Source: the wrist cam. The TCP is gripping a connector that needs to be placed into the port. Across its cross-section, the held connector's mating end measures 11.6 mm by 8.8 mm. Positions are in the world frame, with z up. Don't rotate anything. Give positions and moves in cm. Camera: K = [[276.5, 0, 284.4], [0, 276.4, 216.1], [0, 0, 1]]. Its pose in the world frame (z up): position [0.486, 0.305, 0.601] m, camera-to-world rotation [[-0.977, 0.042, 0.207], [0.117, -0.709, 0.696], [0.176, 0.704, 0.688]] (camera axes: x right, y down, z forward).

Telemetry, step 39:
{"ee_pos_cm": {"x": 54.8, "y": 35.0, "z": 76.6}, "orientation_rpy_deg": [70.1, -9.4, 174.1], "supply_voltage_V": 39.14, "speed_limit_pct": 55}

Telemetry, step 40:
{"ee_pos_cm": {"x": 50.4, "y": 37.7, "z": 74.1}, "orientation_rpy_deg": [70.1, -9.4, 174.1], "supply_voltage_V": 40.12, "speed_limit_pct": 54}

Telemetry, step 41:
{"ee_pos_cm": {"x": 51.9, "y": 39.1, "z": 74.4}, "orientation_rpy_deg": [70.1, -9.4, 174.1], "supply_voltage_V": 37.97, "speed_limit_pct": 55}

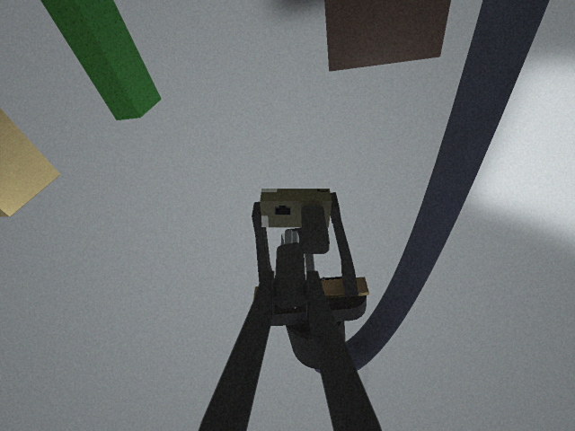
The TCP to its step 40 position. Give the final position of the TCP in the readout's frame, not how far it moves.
{"x": 50.4, "y": 37.7, "z": 74.1}
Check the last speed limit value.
55%
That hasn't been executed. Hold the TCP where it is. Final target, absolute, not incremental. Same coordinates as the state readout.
{"x": 51.9, "y": 39.1, "z": 74.4}
